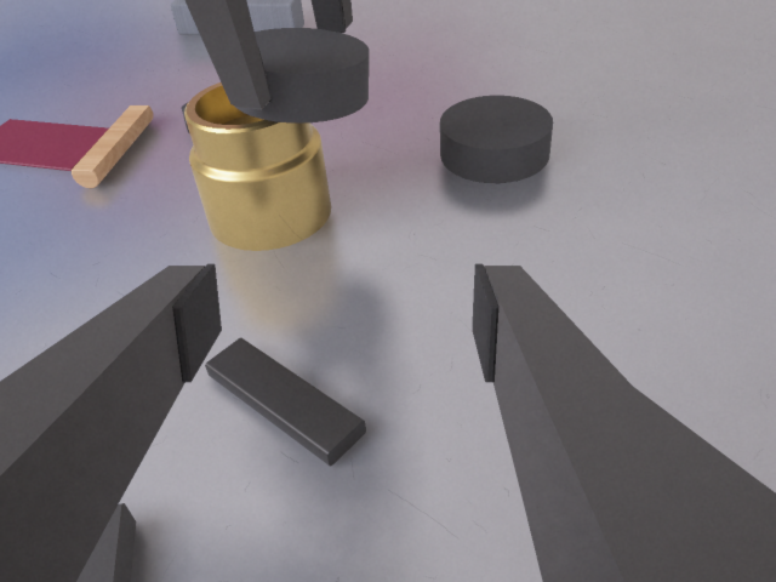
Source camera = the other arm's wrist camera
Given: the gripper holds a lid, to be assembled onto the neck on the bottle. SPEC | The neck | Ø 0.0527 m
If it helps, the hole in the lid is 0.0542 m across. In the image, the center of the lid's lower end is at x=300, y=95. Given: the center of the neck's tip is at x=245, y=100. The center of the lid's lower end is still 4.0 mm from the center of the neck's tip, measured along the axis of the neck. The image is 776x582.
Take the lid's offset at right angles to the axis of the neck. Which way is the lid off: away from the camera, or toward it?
toward

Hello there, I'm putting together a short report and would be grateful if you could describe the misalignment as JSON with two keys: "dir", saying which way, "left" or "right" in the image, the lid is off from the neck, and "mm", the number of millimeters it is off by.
{"dir": "right", "mm": 23.2}

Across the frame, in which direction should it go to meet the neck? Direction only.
left

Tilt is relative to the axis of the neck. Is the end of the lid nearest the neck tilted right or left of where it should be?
left

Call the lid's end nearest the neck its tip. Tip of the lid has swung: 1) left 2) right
1

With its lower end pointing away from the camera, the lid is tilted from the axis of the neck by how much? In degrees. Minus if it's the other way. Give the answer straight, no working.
-3

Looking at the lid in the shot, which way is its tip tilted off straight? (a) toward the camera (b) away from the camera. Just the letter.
a
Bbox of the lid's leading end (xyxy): [230, 71, 368, 123]
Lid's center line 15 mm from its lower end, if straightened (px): x=294, y=60
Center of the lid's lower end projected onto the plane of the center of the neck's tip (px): x=301, y=104
